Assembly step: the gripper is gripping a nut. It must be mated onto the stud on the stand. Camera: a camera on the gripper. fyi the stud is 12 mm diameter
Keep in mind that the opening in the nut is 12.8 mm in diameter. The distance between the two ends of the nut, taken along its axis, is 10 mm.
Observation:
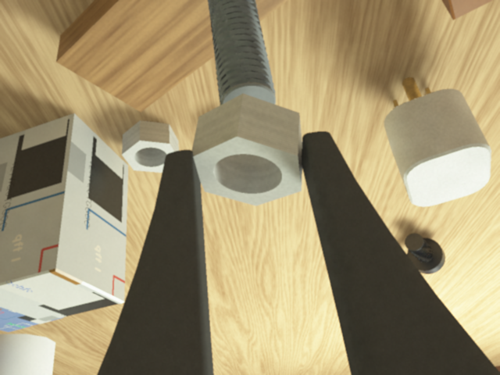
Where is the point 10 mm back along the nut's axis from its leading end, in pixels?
(247, 174)
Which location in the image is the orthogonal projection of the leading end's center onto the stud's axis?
(253, 132)
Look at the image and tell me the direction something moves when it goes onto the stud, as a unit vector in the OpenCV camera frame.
[-0.12, -0.84, 0.53]
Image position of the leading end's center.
(252, 132)
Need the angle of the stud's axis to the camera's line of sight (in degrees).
47°
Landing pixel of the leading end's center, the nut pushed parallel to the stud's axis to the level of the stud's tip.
(248, 105)
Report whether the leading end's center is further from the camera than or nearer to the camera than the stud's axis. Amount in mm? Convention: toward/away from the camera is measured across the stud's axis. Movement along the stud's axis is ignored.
0 mm
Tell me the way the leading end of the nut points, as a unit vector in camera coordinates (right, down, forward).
[0.09, -0.83, 0.54]
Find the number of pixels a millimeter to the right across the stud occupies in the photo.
4.8
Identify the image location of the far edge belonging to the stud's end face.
(251, 123)
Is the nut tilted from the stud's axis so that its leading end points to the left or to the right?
right
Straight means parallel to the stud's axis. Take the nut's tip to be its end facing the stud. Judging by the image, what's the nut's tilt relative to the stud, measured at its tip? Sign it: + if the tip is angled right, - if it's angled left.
12°
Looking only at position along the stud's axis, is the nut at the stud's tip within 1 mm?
no
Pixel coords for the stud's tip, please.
(248, 105)
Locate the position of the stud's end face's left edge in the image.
(221, 109)
